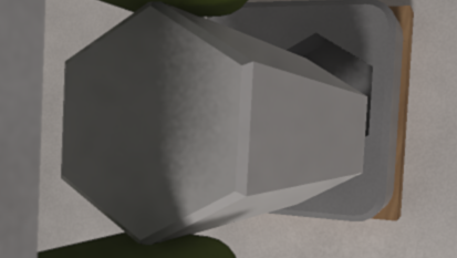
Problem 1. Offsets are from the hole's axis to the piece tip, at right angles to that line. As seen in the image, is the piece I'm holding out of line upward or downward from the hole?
downward
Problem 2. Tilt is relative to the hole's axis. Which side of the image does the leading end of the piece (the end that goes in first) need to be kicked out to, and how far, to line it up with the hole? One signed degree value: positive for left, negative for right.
4°
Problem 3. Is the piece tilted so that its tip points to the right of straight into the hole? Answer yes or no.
yes
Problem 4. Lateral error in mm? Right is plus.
1.8 mm
